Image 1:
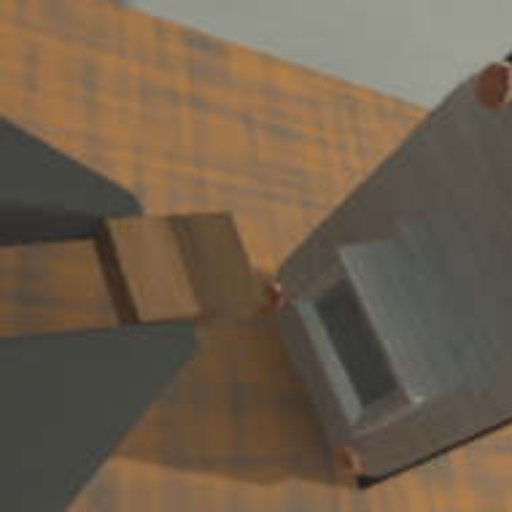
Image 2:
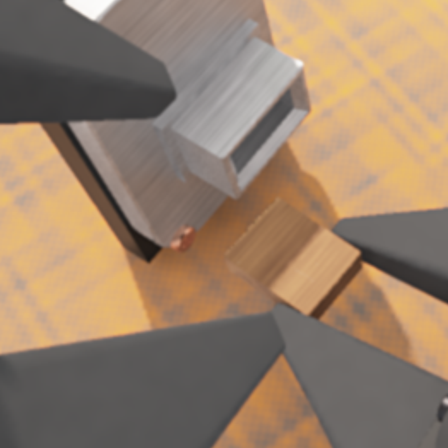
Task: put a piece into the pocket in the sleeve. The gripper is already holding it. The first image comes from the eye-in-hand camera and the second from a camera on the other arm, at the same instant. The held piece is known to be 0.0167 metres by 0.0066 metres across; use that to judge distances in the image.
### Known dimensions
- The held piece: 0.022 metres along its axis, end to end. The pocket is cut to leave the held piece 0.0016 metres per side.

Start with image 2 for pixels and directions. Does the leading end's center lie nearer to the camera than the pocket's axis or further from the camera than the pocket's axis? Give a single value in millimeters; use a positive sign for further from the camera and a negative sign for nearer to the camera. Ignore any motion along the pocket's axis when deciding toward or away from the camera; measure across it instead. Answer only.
-2.3
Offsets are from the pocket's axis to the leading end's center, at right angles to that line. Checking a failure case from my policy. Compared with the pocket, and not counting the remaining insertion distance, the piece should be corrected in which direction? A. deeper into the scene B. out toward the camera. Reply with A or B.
A
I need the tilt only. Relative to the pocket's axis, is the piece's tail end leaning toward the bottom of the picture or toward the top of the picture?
down
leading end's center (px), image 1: [239, 265]
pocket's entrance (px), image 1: [344, 345]
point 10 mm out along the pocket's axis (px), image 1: [297, 359]
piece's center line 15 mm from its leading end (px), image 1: [156, 274]
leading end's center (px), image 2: [252, 233]
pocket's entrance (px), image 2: [270, 133]
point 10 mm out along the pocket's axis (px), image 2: [309, 155]
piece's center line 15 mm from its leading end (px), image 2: [310, 272]
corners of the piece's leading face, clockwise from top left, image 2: [277, 196], [281, 211], [228, 270], [222, 255]
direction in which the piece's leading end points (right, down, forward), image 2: [-0.81, -0.53, 0.26]
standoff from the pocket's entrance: 9.2 mm
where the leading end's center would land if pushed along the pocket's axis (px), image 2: [217, 211]
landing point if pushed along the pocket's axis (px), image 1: [283, 257]
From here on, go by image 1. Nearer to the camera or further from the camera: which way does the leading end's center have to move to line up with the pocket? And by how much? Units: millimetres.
10.4 mm nearer
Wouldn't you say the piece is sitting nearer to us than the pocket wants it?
No
